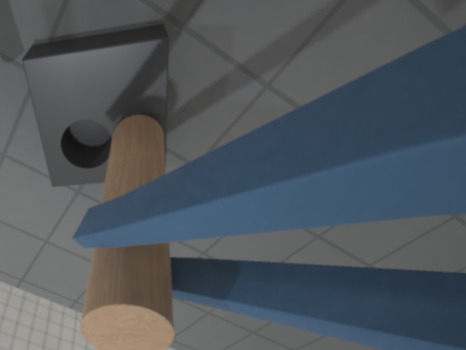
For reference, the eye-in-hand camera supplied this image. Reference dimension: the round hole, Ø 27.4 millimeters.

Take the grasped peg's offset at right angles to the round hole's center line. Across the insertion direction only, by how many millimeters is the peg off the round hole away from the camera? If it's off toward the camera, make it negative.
-4.8 mm
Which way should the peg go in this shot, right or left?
It should go left.
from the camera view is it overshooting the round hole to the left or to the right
to the right
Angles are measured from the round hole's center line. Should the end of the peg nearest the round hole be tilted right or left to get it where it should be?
left
